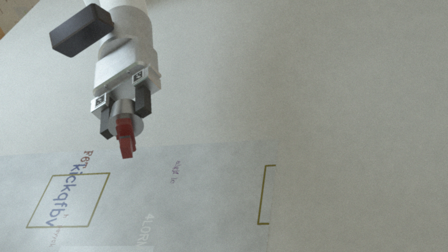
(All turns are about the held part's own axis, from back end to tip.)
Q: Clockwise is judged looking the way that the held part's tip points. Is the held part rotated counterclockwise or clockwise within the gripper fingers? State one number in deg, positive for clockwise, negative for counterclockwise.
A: -30
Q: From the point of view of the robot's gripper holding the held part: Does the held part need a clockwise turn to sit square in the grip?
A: Yes
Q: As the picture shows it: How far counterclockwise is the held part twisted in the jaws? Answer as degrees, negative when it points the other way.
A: -30
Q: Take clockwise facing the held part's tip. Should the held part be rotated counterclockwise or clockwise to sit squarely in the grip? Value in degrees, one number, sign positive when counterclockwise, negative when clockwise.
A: 30
